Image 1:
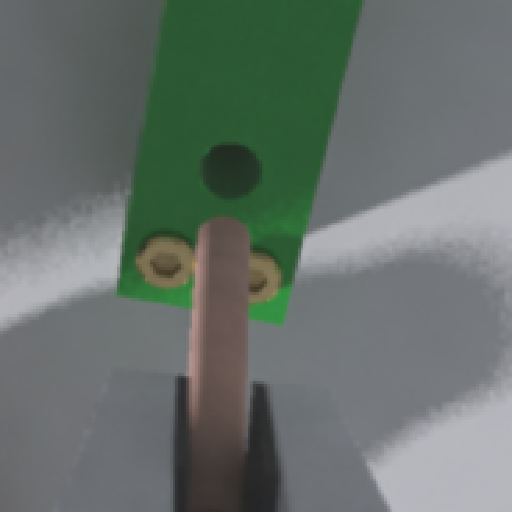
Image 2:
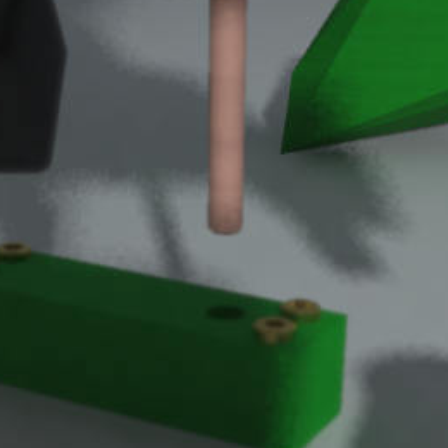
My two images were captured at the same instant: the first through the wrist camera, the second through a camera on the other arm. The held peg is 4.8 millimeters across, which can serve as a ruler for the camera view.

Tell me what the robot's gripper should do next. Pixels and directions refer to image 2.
It's lined up and straight, so slide it straight in.
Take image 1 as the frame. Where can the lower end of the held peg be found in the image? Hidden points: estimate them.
[223, 237]
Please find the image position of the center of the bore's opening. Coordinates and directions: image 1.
[230, 172]
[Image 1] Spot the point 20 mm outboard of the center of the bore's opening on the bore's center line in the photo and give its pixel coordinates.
[226, 283]
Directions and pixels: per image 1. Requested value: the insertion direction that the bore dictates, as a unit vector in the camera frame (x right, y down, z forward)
[0.01, -0.68, 0.73]
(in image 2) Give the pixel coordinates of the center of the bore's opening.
[224, 312]
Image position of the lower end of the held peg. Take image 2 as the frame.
[225, 231]
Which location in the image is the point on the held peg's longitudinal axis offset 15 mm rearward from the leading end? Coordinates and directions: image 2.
[226, 122]
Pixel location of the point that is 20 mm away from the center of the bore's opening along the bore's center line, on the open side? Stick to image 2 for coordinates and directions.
[226, 174]
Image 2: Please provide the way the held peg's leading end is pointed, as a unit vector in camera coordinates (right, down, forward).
[-0.04, 0.90, 0.43]
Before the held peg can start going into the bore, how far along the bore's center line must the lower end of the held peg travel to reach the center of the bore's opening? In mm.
12.2 mm
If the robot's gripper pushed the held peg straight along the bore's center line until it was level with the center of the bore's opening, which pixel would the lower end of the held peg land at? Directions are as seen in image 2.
[223, 313]
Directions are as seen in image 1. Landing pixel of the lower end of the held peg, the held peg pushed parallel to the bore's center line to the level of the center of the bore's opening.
[226, 171]
